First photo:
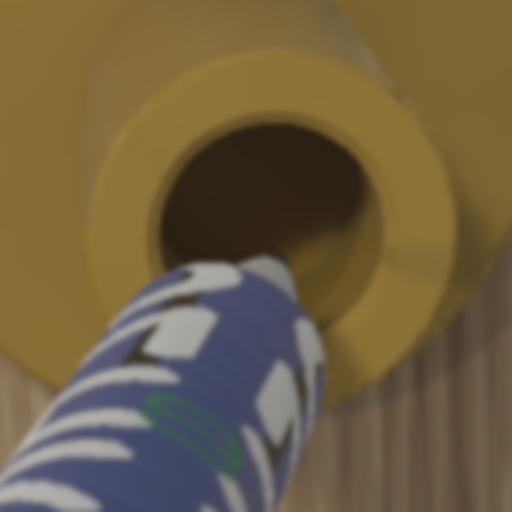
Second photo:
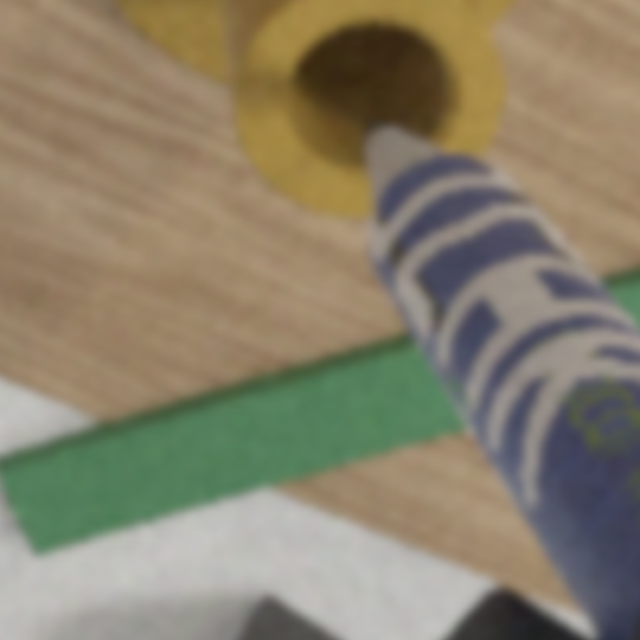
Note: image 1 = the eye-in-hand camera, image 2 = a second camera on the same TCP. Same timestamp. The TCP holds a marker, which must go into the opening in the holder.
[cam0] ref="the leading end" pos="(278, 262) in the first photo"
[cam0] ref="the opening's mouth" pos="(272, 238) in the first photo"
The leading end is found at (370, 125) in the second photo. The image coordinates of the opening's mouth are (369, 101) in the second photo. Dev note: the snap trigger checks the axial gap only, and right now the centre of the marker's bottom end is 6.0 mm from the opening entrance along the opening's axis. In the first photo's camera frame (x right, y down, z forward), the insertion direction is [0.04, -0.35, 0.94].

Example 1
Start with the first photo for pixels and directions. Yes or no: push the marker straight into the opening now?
No. Tilt the marker's tail end 11 degrees right, pivoting on its leading end. Then guide it straight in.
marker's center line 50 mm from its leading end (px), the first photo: (166, 455)
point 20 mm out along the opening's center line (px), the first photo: (293, 296)
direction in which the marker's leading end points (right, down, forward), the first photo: [0.23, -0.36, 0.90]
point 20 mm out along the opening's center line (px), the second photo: (392, 196)
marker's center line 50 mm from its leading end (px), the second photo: (504, 310)
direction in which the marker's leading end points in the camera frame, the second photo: [-0.34, -0.45, 0.83]
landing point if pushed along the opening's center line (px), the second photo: (364, 98)
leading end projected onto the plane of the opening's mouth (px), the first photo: (272, 246)
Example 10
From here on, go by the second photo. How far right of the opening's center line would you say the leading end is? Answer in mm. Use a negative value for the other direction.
-0.4
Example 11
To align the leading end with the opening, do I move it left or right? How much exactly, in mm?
right, 0.4 mm
